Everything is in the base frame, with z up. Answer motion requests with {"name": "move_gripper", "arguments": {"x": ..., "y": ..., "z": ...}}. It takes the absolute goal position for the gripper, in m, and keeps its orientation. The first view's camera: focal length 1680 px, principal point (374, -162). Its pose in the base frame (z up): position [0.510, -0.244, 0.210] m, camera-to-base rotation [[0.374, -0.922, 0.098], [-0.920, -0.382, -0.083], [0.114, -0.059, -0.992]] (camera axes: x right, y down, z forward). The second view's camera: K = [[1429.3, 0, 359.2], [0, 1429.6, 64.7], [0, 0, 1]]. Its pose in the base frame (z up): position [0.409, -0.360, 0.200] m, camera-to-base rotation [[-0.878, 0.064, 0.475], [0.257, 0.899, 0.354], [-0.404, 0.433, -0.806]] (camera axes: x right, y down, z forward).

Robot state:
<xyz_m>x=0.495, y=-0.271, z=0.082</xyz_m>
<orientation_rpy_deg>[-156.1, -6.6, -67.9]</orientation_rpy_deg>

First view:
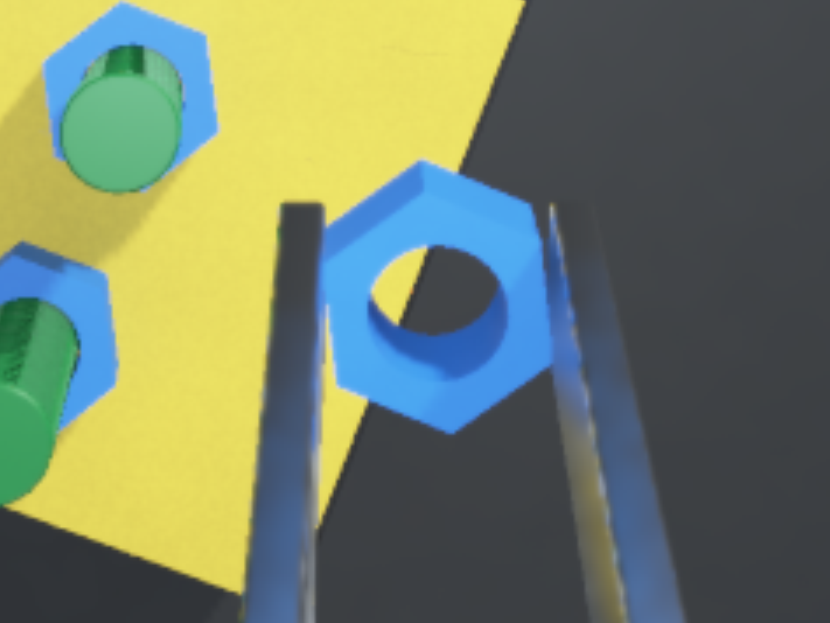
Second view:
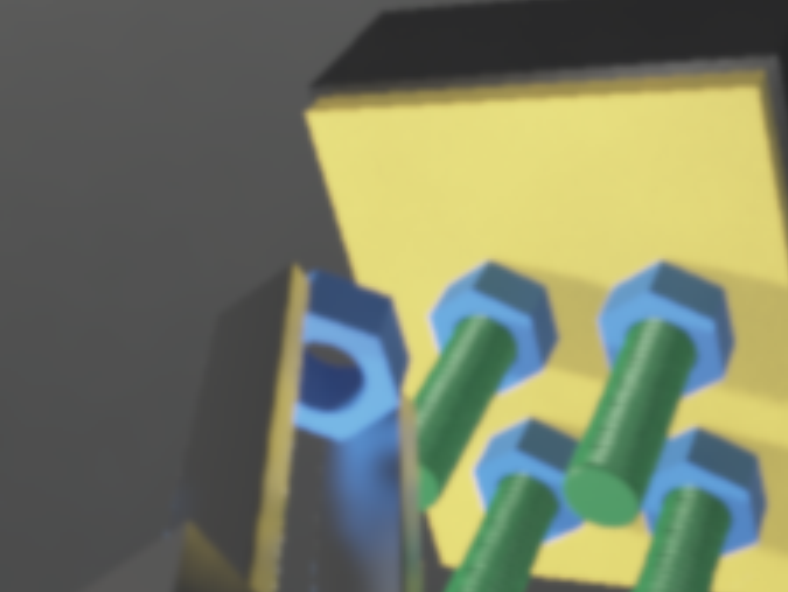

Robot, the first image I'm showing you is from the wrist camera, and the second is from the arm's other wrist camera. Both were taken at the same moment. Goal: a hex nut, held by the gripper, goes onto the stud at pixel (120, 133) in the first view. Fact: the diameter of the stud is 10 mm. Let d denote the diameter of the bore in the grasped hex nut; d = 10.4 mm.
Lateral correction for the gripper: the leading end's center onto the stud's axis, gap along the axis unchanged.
{"name": "move_gripper", "arguments": {"x": 0.495, "y": -0.244, "z": 0.082}}

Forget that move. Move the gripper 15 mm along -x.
{"name": "move_gripper", "arguments": {"x": 0.480, "y": -0.271, "z": 0.082}}
